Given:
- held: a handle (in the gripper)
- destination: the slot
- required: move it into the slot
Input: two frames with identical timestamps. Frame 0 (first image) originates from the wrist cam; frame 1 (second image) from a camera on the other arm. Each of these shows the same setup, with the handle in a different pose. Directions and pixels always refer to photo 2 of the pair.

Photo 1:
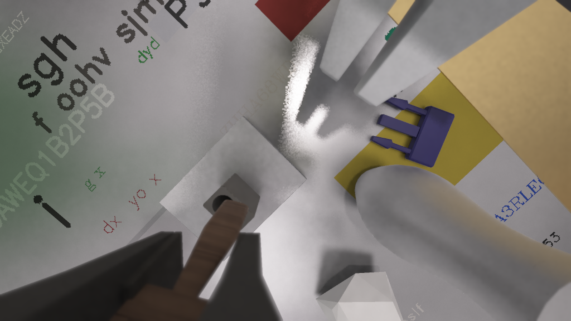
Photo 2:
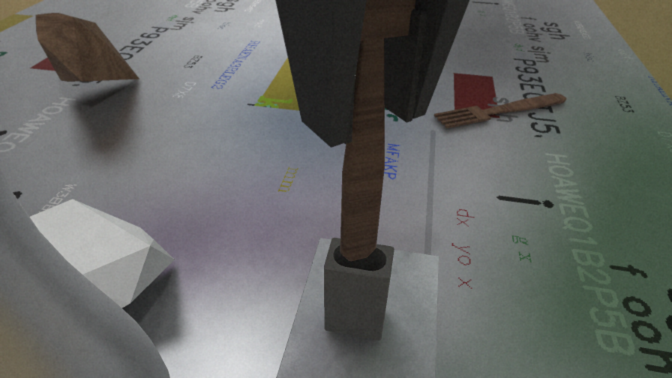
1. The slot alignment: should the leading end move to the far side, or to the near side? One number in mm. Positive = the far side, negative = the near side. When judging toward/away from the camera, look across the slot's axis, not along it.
9
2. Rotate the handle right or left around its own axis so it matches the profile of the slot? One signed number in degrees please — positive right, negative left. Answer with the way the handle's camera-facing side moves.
-29
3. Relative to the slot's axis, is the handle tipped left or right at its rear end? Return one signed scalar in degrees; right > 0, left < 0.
0
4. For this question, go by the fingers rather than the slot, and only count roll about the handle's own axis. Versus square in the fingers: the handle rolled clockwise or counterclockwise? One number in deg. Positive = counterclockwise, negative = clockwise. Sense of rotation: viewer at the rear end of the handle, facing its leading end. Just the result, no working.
-15
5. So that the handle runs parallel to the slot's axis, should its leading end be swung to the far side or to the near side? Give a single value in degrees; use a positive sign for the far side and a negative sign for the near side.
0

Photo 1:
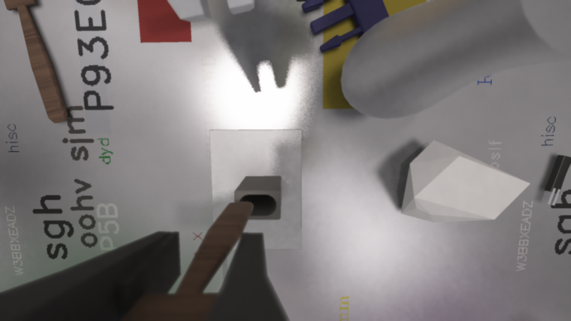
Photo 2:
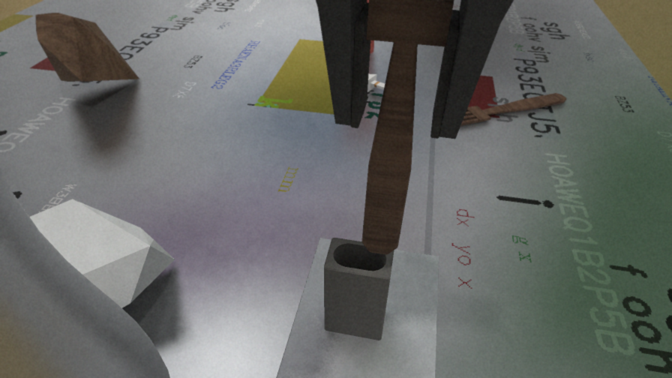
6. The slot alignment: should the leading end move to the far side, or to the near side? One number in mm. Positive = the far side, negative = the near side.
3
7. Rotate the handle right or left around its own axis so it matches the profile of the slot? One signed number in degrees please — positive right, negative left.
-2
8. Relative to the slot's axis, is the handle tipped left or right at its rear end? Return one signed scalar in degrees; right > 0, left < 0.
1
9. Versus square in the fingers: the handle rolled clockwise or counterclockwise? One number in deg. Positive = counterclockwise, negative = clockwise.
3
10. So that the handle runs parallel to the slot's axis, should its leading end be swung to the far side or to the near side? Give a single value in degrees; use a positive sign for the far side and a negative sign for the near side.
-1

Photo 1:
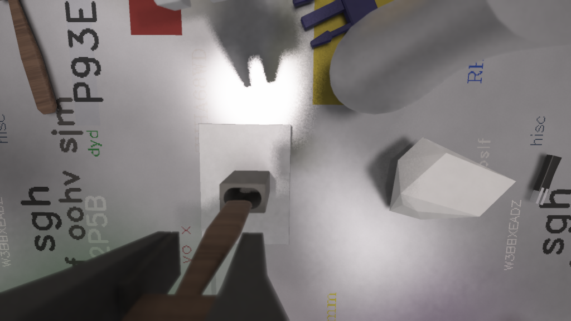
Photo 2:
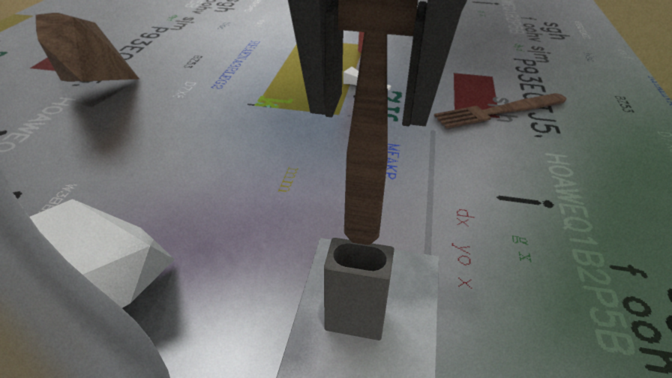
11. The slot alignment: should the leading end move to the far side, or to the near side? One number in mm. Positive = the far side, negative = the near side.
0
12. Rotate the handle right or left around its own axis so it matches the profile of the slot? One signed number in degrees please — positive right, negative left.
0
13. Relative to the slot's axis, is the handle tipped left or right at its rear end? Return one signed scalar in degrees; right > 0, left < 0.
0
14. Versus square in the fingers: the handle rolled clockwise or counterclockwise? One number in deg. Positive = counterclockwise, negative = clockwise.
0
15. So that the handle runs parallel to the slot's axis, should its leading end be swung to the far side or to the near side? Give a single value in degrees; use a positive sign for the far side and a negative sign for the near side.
0

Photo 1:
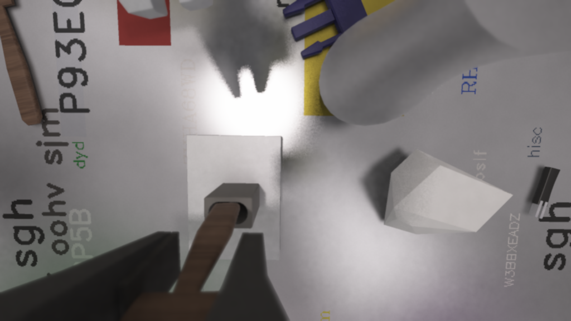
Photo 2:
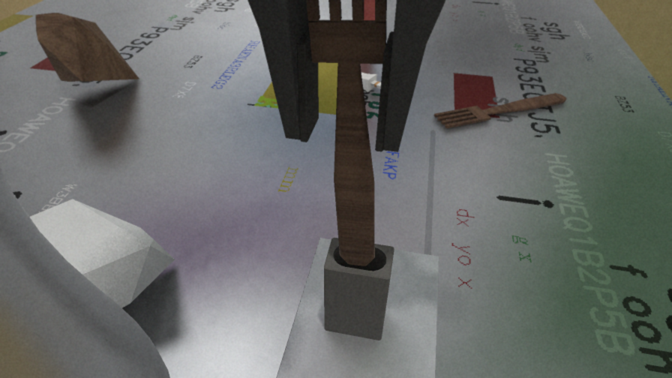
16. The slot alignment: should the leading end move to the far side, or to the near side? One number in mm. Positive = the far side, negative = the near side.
4
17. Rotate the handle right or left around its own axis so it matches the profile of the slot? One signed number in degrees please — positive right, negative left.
0
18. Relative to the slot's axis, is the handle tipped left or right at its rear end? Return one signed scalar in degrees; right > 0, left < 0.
-4
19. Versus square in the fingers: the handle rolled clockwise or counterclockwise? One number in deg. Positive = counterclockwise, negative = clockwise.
0
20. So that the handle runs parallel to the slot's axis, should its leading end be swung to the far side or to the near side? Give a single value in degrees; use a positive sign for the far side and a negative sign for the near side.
1

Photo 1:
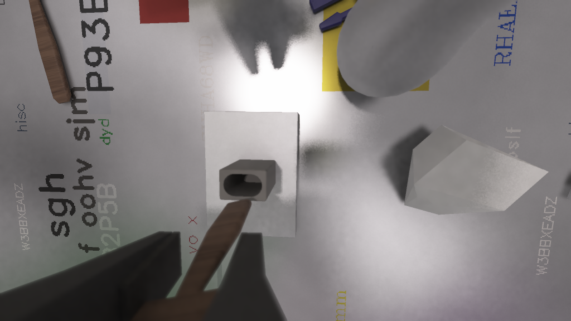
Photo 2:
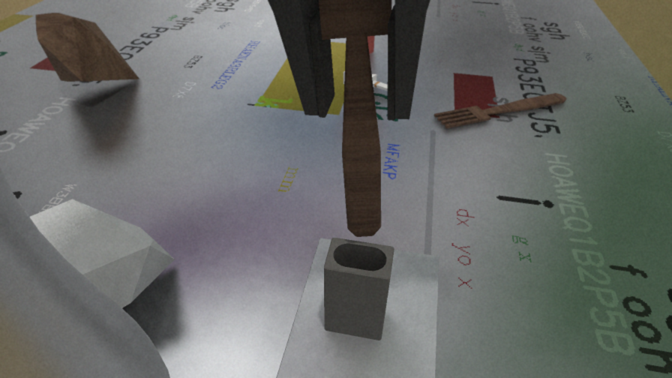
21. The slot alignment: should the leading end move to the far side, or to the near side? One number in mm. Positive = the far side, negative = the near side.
-8
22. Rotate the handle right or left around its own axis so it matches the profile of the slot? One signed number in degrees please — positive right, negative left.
-12
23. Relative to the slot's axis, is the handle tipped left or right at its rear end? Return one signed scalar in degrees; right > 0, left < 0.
-5
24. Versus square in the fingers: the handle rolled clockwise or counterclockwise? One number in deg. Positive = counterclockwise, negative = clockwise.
12
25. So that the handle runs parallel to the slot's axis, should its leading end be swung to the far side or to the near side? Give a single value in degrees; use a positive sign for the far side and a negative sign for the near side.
1

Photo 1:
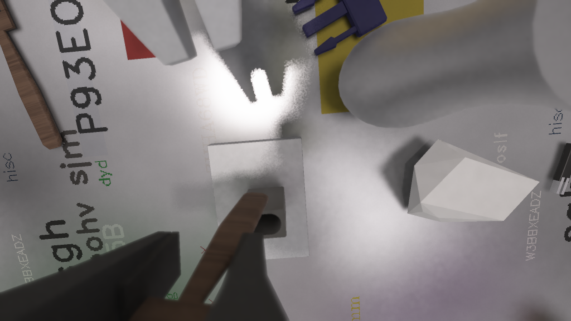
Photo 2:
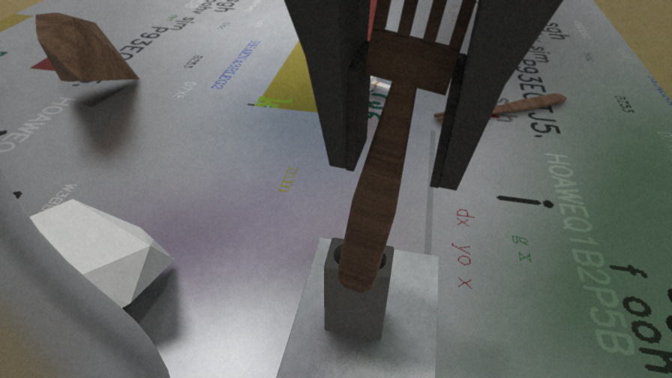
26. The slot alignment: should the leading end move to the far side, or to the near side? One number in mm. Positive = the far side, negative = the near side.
17
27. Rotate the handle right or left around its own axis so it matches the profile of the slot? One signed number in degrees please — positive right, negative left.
7
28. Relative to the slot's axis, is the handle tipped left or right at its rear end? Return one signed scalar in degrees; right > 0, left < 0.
7
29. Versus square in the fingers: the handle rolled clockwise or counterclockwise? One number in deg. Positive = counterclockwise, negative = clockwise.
-2
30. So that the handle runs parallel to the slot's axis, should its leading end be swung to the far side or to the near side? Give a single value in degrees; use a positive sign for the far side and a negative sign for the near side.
0
